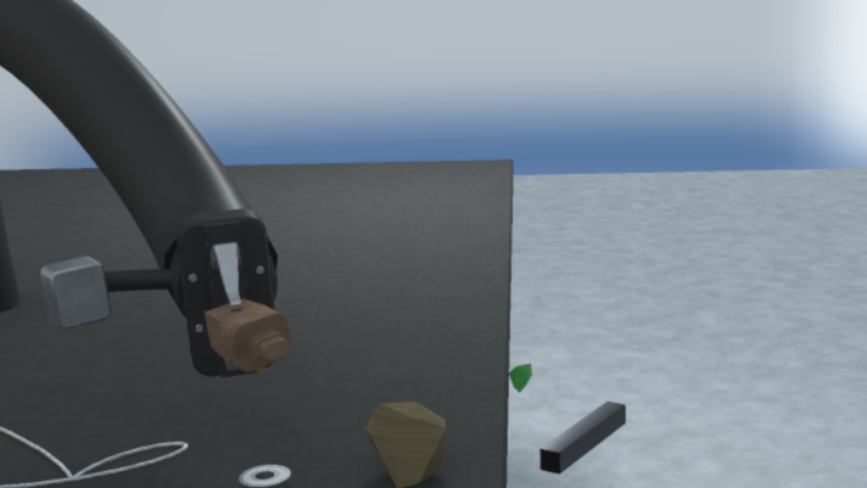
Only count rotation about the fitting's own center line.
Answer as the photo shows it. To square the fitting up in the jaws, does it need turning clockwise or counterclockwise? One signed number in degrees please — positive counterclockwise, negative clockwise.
-5
